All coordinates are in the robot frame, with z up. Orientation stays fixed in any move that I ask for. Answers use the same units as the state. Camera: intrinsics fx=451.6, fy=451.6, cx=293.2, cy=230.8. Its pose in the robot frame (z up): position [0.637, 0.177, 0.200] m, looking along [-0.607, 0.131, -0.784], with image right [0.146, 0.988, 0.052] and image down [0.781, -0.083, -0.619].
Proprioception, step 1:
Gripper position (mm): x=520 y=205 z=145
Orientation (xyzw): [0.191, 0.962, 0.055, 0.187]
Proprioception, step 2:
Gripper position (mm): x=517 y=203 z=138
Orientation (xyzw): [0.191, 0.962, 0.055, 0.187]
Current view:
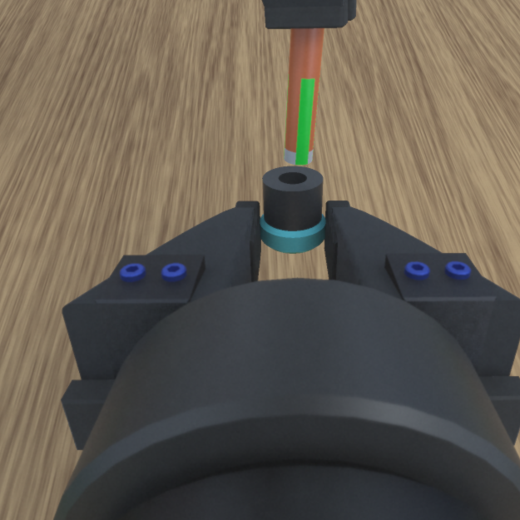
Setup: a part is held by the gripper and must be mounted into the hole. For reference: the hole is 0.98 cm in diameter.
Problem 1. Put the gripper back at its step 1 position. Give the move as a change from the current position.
x=3 y=2 z=7

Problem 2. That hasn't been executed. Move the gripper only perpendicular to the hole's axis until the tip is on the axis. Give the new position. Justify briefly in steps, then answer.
Now at x=517 y=203 z=138
Move by x=-1 y=-2 z=0
x: 517 - 1 = 516
y: 203 - 2 = 201
z: 138 + 0 = 138
Answer: x=516 y=201 z=138
